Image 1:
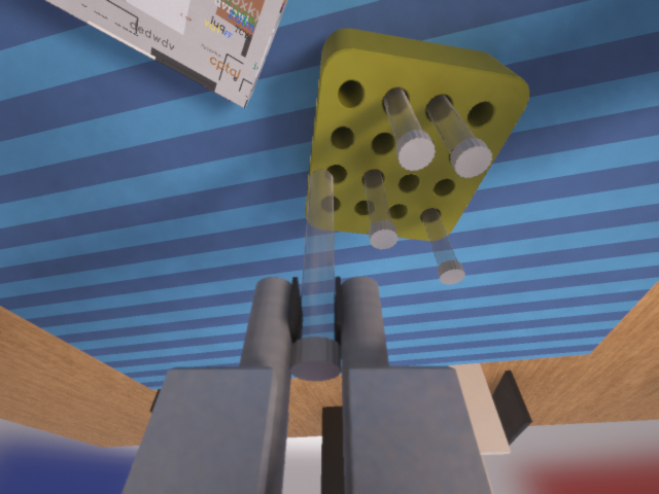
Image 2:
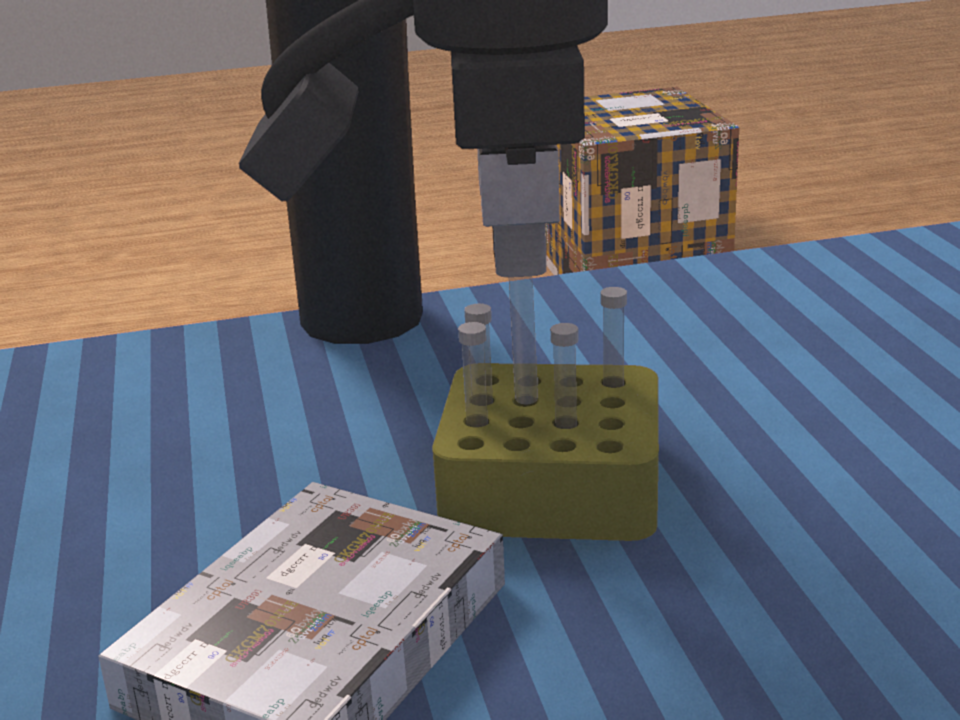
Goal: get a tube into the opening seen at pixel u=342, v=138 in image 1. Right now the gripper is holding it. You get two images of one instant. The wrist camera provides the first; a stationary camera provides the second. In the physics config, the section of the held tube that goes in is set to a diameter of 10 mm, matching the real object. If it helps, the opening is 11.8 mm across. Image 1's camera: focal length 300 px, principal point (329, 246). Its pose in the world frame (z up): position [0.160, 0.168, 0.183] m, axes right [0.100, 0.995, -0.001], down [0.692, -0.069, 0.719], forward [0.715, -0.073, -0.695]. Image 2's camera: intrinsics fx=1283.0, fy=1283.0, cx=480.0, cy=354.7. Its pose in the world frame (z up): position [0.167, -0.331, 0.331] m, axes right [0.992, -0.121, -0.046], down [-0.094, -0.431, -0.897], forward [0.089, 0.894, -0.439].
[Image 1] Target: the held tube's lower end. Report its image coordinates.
(321, 177)
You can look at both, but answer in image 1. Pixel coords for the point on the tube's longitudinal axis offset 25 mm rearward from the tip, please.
(320, 213)
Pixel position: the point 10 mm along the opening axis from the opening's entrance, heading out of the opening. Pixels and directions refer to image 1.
(343, 148)
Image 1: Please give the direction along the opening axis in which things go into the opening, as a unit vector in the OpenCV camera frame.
[0.00, -0.72, 0.70]
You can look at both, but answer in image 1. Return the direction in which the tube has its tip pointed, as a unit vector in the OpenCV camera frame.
[0.00, -0.71, 0.70]
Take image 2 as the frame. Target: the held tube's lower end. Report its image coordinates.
(526, 399)
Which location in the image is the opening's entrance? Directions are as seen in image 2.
(517, 443)
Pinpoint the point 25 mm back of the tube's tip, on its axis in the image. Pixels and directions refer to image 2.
(524, 347)
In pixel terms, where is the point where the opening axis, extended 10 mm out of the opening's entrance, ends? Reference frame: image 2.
(516, 424)
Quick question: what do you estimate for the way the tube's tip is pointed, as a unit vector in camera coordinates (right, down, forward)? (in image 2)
[0.06, 0.90, 0.44]
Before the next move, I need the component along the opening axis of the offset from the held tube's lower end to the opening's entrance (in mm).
28 mm
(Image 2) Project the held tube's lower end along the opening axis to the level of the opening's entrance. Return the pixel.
(528, 454)
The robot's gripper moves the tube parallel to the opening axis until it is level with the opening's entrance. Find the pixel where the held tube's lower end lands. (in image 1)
(322, 147)
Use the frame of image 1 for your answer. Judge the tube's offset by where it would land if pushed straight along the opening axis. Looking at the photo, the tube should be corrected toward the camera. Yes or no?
Yes
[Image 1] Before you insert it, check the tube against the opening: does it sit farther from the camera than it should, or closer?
Farther
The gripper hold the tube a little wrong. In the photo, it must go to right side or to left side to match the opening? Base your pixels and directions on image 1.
Right side
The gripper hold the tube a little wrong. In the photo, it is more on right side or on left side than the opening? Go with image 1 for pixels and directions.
Left side
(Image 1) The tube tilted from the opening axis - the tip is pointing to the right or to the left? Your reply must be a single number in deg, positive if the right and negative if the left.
0
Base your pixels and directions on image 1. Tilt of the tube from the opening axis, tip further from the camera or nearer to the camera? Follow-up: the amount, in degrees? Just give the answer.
Further, 1°
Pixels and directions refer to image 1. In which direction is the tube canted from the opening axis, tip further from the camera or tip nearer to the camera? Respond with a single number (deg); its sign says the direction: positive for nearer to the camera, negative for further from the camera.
-1
